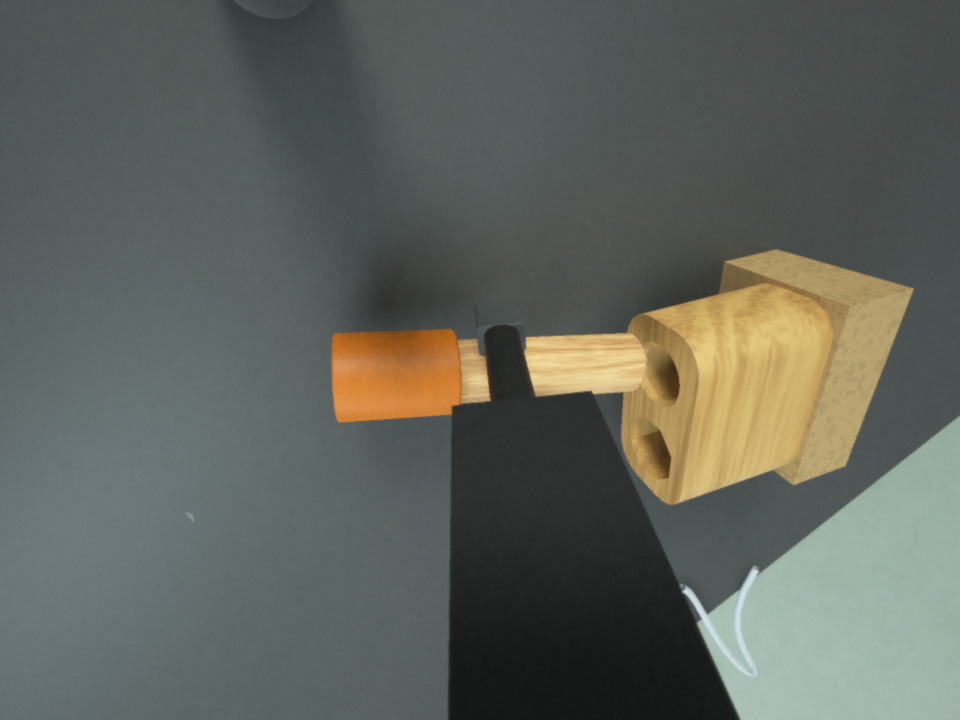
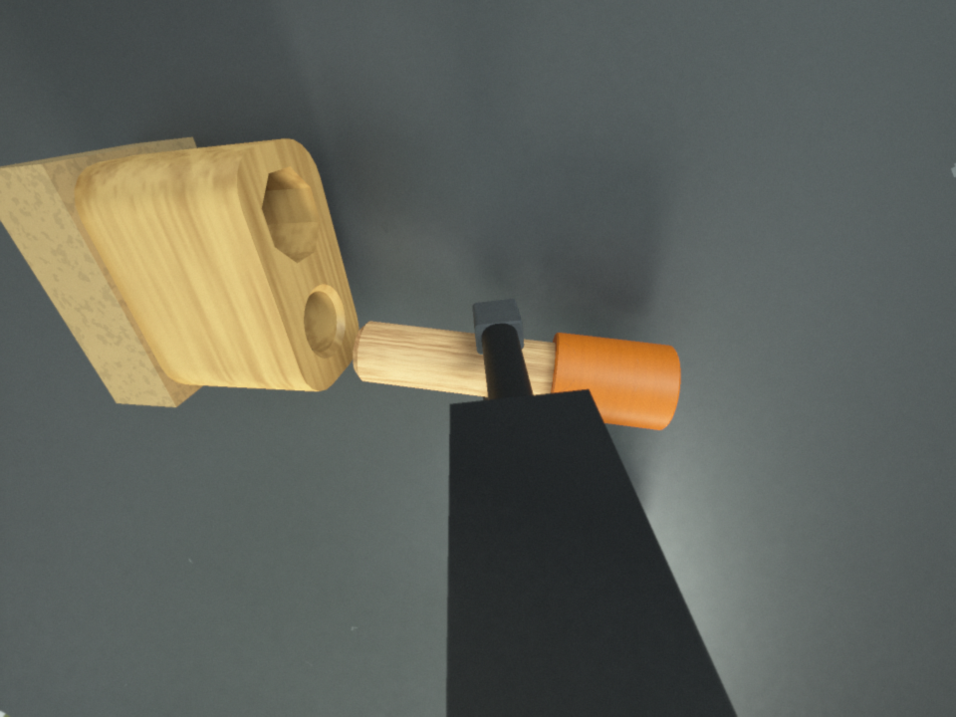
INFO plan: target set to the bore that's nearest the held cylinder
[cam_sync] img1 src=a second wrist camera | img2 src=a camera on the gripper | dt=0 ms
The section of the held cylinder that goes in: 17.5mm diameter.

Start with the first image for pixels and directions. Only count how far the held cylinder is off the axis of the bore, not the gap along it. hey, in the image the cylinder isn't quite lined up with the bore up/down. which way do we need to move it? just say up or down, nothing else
down

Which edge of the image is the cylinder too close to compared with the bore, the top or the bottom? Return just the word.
top

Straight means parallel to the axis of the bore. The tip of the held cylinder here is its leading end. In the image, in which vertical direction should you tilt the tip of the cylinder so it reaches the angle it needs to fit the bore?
Up

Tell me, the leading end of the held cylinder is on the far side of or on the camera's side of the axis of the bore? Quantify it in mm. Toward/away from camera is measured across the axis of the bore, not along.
camera's side, 6.5 mm

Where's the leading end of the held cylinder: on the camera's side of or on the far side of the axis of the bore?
camera's side
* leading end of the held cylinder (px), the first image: x=634, y=362
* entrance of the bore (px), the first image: x=656, y=374
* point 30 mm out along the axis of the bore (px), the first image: x=571, y=398
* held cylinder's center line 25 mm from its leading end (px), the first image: x=556, y=366
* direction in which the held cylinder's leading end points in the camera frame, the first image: [0.98, -0.05, 0.20]
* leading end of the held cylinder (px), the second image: x=361, y=350
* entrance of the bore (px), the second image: x=326, y=321
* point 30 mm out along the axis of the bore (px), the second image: x=423, y=322
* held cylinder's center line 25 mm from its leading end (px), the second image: x=445, y=360
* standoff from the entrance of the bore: 10.0 mm
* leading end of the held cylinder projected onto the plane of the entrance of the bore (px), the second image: x=330, y=349
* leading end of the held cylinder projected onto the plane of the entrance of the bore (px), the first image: x=663, y=354

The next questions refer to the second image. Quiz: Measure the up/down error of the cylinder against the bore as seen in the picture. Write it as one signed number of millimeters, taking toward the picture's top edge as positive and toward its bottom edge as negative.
-8.2 mm

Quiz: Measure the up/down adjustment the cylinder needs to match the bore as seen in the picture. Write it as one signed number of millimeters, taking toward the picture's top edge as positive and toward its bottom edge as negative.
+8.2 mm
